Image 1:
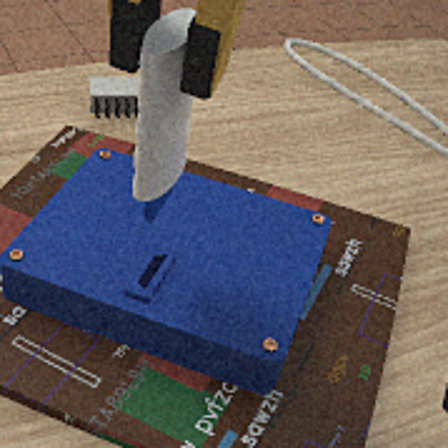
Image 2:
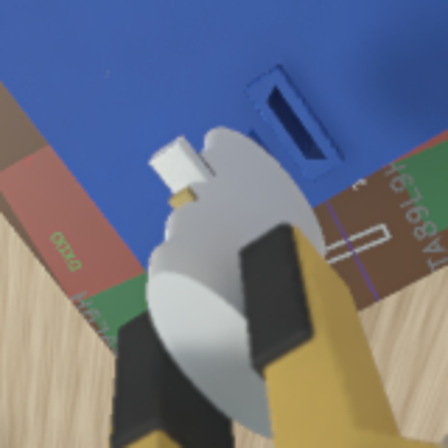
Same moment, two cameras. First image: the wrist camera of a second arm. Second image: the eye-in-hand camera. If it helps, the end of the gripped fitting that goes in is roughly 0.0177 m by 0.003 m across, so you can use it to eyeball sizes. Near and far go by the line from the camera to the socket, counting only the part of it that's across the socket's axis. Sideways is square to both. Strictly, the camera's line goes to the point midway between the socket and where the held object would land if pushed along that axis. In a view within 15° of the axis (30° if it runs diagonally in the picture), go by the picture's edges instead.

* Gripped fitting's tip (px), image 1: (157, 206)
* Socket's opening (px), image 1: (151, 270)
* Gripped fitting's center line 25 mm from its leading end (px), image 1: (163, 140)
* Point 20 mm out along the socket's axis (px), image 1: (155, 222)
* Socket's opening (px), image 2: (294, 126)
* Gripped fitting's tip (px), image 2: (274, 169)
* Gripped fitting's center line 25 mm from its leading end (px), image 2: (258, 231)
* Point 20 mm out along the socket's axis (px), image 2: (279, 158)
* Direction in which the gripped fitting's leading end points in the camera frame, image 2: [0.20, -0.49, 0.85]
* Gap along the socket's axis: 26.0 mm
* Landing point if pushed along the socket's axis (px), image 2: (293, 127)
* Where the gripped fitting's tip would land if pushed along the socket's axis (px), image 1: (151, 270)

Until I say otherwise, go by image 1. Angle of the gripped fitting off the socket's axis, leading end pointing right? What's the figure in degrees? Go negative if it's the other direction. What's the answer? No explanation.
0

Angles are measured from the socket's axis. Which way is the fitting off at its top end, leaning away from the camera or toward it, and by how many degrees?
Toward the camera, 5°

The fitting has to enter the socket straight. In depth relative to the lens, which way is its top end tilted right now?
Toward the lens
